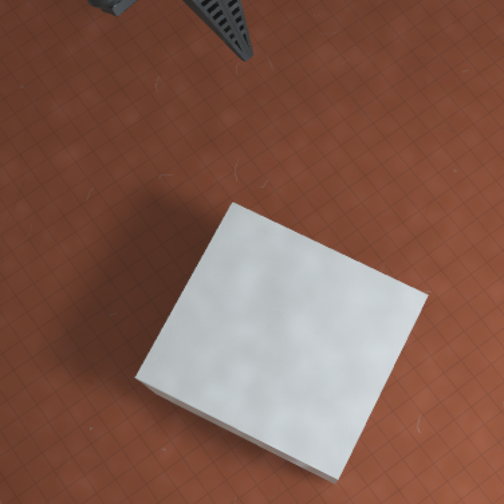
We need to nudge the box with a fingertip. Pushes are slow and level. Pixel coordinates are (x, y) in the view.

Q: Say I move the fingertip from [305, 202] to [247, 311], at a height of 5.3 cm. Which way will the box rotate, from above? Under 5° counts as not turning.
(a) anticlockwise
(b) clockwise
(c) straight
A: a
